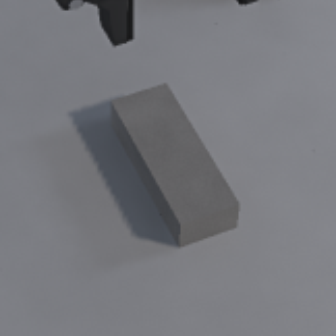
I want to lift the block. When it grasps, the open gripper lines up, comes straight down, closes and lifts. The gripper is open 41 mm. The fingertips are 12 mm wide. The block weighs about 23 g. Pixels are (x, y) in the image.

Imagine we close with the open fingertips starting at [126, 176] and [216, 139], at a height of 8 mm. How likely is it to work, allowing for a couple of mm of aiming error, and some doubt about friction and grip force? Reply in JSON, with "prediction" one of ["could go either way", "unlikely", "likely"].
{"prediction": "likely"}
